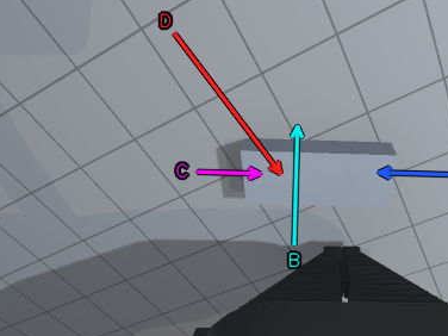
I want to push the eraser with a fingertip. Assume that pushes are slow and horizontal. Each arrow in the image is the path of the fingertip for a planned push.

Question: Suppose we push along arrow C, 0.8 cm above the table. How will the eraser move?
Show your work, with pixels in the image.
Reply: The push goes from (198, 171) to (259, 173).
In the image, it goes mostly right.
The center of mass is at (318, 173).
The push's line passes through the center of mass.
Pushing right, through the center of mass, slides it with almost no turn.
Answer: It slides along with almost no turn.
